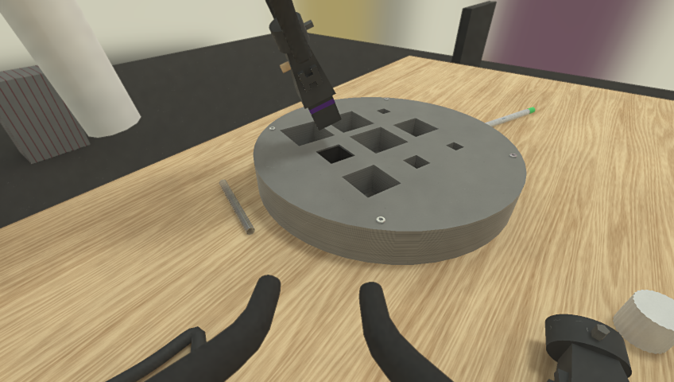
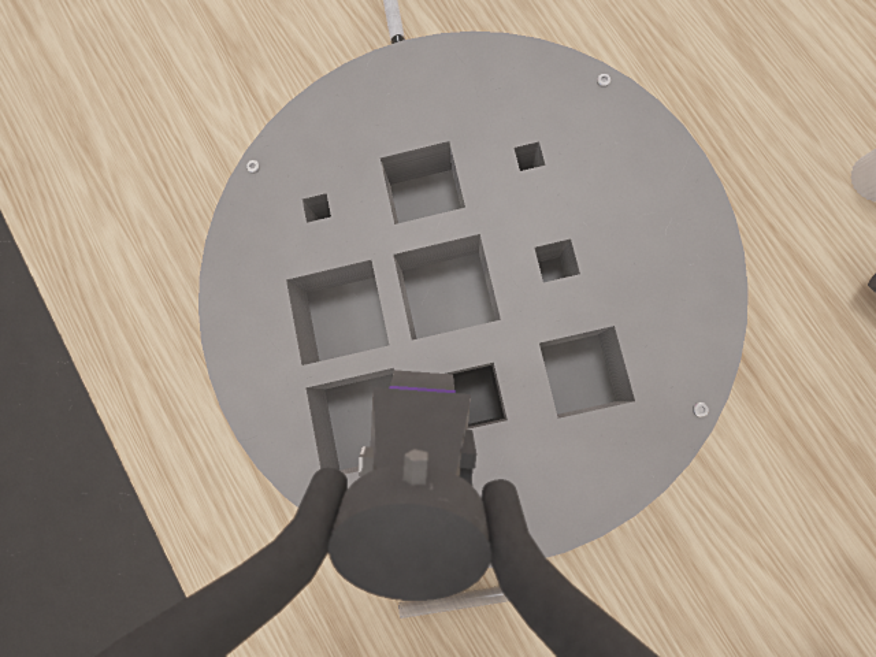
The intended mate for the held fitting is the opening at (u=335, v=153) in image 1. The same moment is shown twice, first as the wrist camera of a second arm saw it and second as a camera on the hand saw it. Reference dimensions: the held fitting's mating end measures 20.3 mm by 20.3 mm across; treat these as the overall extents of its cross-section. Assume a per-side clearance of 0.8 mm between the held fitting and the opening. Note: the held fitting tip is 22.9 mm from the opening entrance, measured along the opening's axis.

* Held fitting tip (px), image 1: (326, 119)
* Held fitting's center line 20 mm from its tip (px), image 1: (318, 99)
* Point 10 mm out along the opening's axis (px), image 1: (335, 142)
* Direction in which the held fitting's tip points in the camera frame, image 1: [0.32, 0.63, 0.71]
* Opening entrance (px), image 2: (471, 397)
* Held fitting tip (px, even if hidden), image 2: (421, 398)
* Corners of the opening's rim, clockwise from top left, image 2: (438, 376), (492, 364), (504, 418), (450, 430)
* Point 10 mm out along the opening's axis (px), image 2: (471, 397)
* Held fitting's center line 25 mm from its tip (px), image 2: (419, 429)
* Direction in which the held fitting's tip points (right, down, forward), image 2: [-0.01, -0.26, 0.97]
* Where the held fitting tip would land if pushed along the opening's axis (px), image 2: (427, 398)
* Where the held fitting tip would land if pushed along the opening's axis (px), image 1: (327, 144)
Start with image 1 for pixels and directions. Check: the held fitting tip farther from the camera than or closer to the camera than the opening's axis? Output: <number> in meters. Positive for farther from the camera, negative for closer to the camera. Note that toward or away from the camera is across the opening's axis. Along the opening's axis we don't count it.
0.0163
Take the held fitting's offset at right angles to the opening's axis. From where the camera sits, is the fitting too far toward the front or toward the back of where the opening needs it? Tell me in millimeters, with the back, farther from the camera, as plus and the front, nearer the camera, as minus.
+16.3 mm
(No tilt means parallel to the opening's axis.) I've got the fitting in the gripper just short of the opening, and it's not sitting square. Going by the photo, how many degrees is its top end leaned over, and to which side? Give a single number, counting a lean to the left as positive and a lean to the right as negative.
19°
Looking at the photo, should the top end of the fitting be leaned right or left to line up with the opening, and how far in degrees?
Right, 19°
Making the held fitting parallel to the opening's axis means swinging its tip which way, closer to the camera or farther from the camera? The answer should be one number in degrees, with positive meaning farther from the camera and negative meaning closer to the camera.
-12
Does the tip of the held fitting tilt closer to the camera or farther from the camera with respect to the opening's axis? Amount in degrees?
12° farther
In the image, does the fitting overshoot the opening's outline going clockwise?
Yes.
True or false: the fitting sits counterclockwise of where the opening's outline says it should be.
False.
